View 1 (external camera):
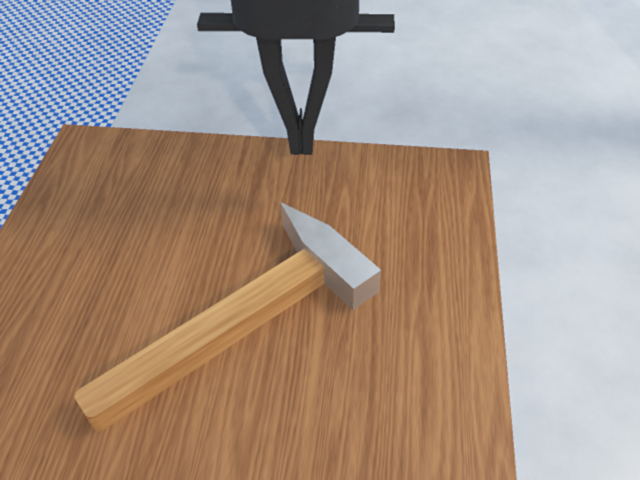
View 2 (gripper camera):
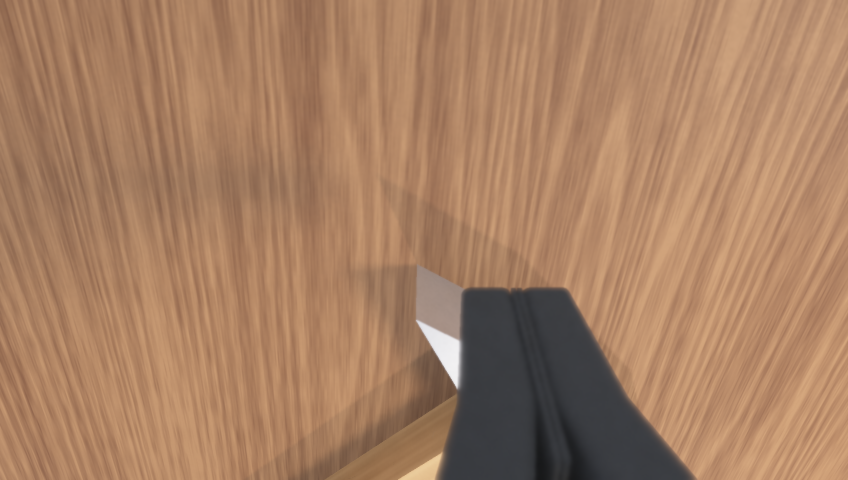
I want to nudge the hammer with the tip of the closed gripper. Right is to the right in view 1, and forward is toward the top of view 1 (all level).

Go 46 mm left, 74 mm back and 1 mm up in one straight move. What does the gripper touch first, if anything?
Nothing
